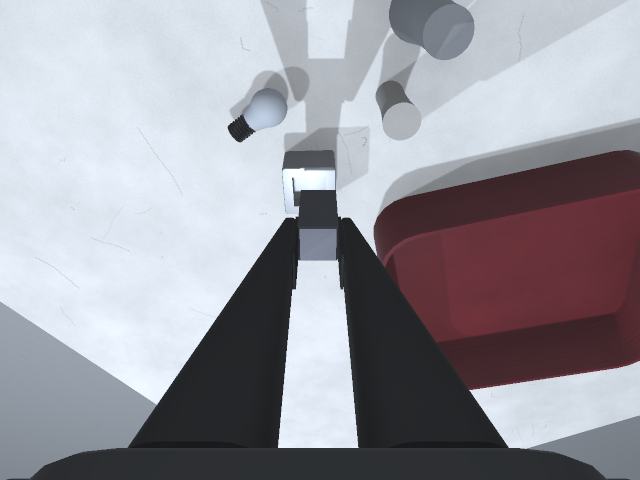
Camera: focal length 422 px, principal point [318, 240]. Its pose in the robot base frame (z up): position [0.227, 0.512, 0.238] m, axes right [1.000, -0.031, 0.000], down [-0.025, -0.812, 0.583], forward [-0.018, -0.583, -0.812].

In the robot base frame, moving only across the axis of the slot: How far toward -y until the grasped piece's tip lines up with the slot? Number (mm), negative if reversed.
7
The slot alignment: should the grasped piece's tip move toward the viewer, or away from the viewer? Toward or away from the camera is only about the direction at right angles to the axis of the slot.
Away
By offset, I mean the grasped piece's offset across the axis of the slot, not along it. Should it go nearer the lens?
No
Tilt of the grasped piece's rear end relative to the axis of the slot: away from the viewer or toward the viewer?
Toward
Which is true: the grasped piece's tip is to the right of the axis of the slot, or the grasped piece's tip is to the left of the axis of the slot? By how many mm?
Right, 5 mm
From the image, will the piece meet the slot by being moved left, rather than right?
Yes
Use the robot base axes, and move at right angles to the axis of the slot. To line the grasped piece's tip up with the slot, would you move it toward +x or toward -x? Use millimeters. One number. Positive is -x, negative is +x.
5
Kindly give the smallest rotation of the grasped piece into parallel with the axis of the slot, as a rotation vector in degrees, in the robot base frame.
[4, 0, 0]
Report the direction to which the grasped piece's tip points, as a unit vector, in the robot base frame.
[0.00, -0.07, -1.00]
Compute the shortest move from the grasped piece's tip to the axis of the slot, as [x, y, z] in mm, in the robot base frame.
[-5.3, -7.5, 0.0]
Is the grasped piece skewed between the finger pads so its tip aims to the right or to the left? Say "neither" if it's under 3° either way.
neither
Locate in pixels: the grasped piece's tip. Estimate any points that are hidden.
[318, 204]
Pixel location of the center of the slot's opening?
[309, 191]
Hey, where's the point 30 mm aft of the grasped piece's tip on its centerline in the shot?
[318, 235]
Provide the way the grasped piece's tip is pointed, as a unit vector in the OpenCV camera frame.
[0.00, -0.53, 0.85]
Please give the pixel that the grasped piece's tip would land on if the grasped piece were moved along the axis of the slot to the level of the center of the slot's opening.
[318, 179]
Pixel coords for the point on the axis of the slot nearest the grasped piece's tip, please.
[308, 217]
